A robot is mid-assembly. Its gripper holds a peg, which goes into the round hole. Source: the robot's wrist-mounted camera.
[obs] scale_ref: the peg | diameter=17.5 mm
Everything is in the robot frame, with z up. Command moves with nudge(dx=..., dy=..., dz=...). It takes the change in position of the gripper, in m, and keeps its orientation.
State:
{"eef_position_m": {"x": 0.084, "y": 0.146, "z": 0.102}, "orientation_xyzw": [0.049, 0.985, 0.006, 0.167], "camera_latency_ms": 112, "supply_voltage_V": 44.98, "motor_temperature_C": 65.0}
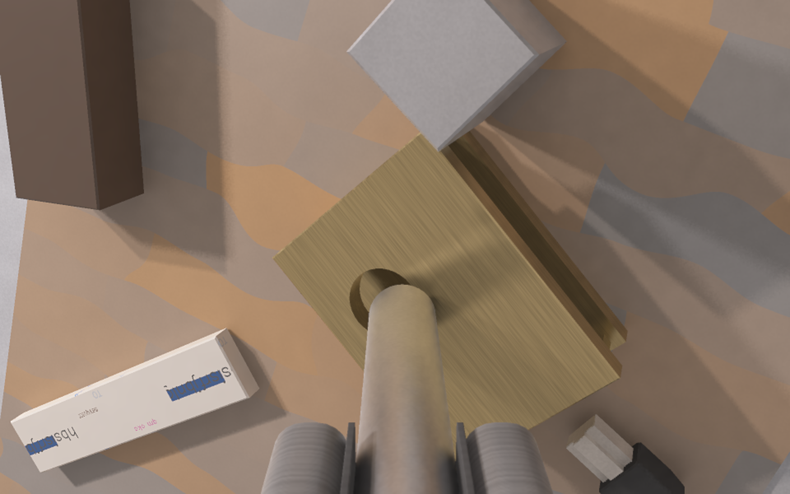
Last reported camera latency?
112 ms
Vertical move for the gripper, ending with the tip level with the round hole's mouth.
nudge(dx=0.000, dy=0.000, dz=-0.004)
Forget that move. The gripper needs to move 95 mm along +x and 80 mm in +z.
nudge(dx=0.095, dy=0.000, dz=0.080)
